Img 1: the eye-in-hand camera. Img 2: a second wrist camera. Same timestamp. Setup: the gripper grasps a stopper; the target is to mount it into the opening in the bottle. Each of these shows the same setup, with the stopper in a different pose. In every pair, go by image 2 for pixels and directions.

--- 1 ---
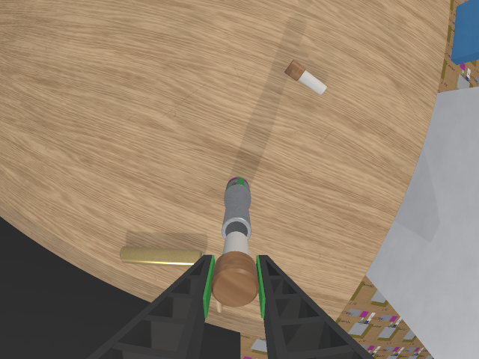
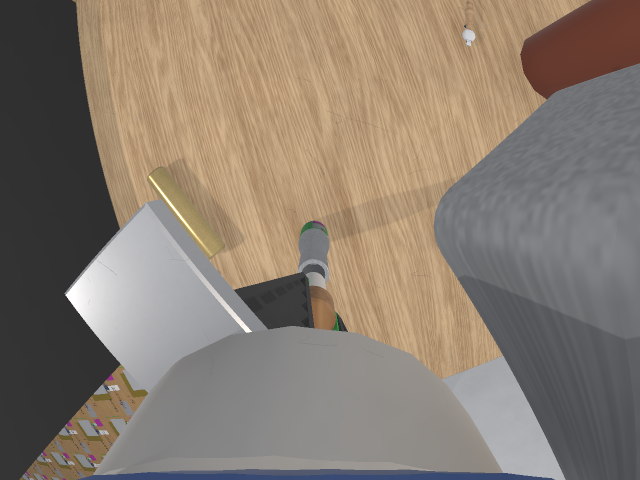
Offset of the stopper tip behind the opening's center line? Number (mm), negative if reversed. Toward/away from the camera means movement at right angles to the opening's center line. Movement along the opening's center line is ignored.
0.0
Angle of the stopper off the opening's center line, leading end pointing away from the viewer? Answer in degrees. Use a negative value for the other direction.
0
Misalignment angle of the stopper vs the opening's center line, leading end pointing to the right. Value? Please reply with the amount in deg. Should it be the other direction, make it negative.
0
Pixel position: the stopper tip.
[313, 283]
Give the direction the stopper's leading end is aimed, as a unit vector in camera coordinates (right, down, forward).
[-0.01, -0.19, 0.98]

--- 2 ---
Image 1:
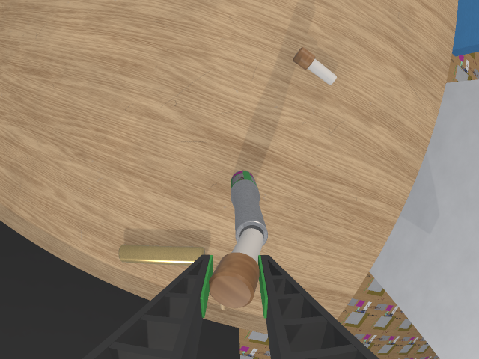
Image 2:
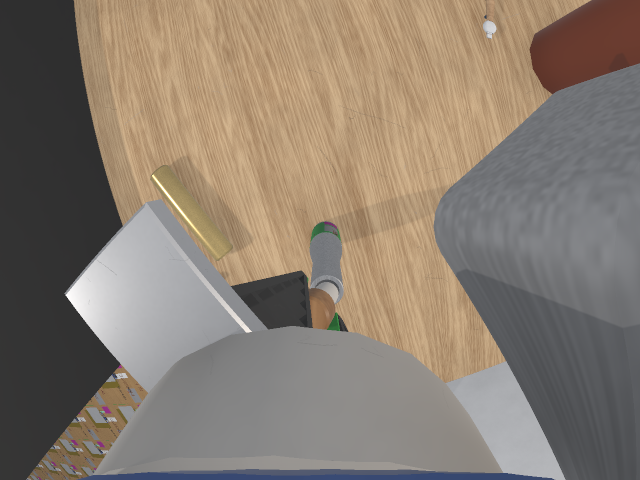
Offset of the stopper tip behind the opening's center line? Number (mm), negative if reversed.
0.0
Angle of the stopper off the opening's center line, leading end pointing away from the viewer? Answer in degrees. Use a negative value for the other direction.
11
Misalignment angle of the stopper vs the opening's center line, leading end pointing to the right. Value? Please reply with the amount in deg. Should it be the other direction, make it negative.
10
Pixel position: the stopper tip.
[326, 293]
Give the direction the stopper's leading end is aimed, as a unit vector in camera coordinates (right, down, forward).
[0.19, -0.06, 0.98]

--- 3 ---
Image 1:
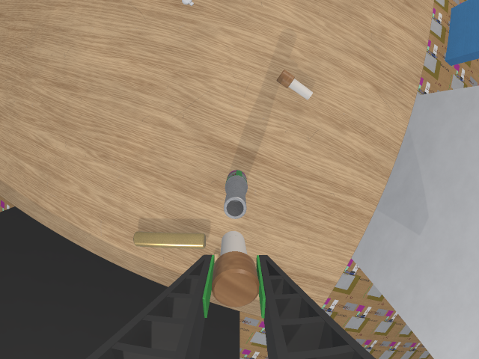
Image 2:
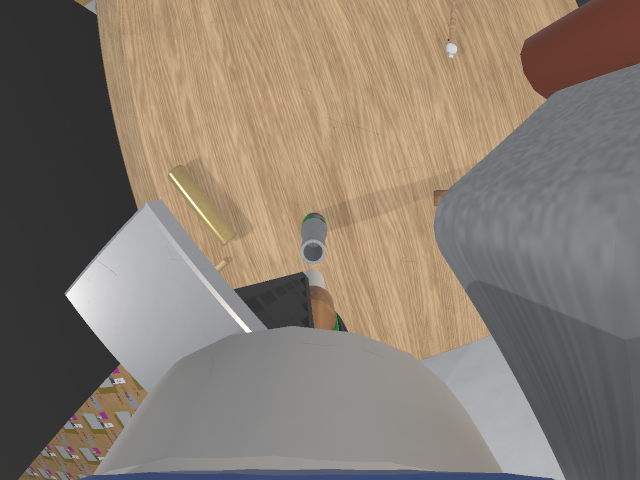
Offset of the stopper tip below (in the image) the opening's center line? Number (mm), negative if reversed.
0.0
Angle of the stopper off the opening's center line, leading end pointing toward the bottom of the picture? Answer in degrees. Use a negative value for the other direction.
-2
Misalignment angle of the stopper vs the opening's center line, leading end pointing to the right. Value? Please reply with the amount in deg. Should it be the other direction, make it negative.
-1
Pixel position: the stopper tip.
[311, 280]
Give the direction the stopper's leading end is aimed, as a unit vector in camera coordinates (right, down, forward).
[-0.03, -0.24, 0.97]
